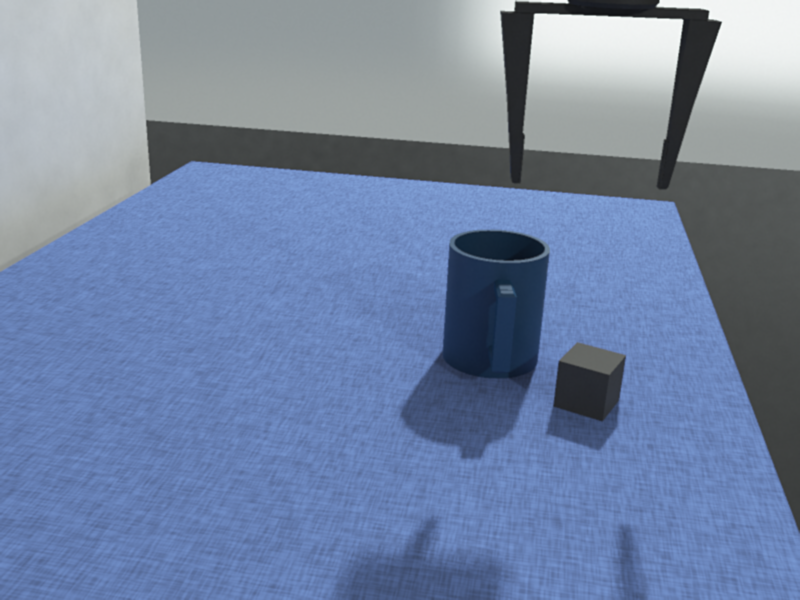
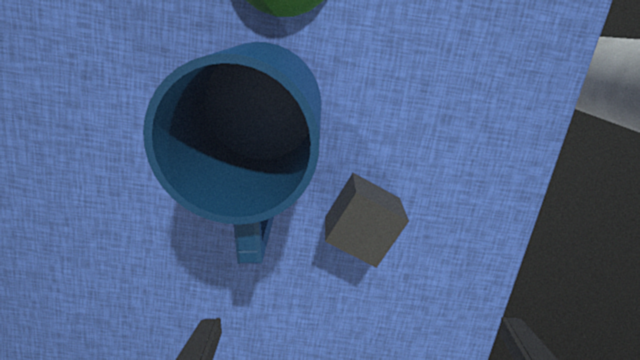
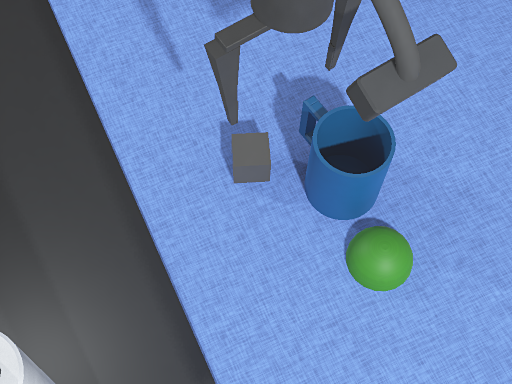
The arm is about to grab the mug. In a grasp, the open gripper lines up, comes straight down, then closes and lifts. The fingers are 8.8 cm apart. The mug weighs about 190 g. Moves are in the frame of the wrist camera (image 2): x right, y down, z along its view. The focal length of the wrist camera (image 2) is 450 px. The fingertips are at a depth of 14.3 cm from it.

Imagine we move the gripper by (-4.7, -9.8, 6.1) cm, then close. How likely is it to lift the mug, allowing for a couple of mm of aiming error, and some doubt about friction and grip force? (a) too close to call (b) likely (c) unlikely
c

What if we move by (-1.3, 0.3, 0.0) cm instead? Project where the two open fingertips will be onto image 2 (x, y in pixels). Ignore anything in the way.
(181, 333) and (459, 333)

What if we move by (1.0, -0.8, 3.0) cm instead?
(264, 279) and (495, 279)
